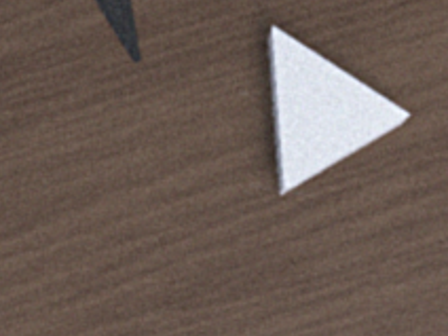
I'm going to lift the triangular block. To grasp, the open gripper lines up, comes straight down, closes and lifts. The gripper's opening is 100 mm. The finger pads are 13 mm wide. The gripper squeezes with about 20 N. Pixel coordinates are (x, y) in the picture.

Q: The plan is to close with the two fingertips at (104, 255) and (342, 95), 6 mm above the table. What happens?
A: A finger hits the triangular block on the way in.
